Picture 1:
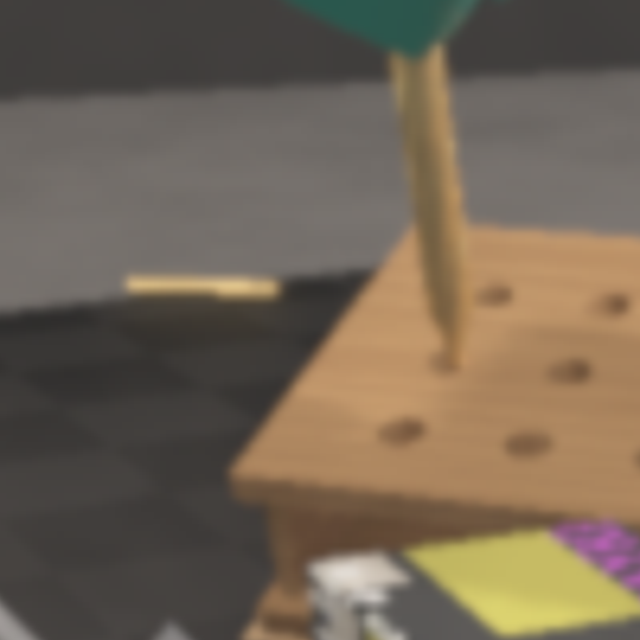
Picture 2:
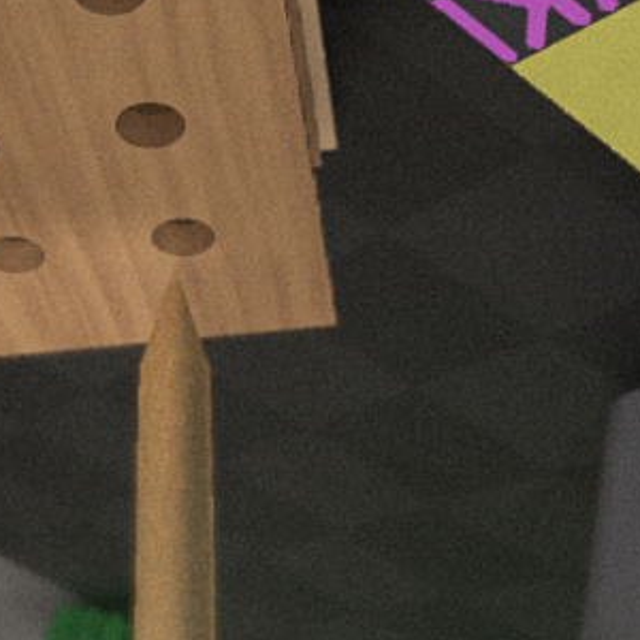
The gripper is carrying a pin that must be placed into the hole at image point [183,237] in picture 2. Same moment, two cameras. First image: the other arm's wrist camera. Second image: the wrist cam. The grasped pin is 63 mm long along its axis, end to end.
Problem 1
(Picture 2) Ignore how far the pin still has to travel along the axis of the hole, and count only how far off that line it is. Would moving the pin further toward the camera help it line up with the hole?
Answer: No
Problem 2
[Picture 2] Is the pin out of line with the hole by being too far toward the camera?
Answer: Yes
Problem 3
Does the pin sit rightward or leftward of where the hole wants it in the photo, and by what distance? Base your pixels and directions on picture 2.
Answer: Leftward, 0.8 mm
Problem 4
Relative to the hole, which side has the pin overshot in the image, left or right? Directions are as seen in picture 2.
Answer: Left
